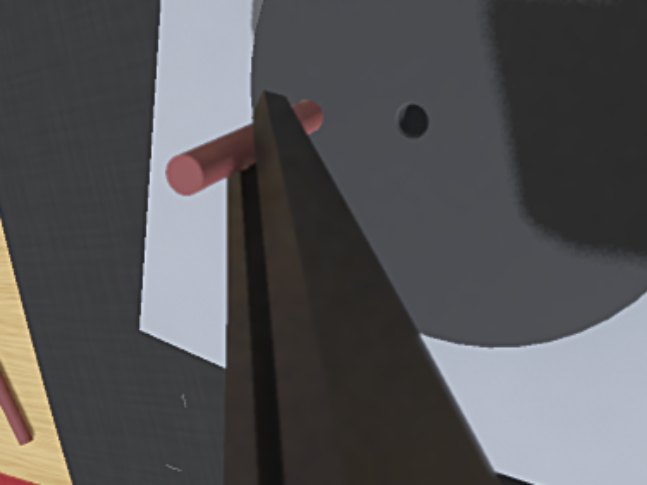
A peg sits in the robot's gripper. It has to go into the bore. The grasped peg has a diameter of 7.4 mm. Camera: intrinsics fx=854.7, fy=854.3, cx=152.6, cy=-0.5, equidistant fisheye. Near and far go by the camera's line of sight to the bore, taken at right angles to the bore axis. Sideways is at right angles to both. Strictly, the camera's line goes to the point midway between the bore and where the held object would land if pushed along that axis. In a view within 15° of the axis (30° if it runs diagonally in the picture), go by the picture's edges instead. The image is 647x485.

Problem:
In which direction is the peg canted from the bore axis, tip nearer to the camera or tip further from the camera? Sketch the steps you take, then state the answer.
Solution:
Tip at [307, 115]
50 mm back along its center line: [195, 170]
If it were straight, that would be at [169, 164]
The difference has a component of 21.0 px nearer to the camera
At about 4.36 px/mm, that's 21.0 / 4.36 = 4.8 mm
Its back end leans asin(4.8 / 50) = 6° that way, so its tip points further from the camera
Answer: Further
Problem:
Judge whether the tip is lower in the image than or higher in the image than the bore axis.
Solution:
Higher
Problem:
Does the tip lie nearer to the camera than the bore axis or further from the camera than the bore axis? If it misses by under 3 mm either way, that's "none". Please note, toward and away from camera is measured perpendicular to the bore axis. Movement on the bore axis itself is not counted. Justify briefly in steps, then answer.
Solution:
Tip at [307, 115], bore at [411, 120]
Gap along the axis ≈ 33.1 mm
Pushed straight in, it lands at [370, 92]
Its miss has a component of 27.9 px further from the camera
Scale that way ≈ 3.53 px/mm
Offset = 27.9 / 3.53 = 7.9 mm
Answer: Further
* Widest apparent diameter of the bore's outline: 32 px
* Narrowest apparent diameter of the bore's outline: 29 px
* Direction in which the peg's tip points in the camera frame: [0.55, -0.07, 0.83]
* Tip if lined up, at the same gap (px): [354, 148]
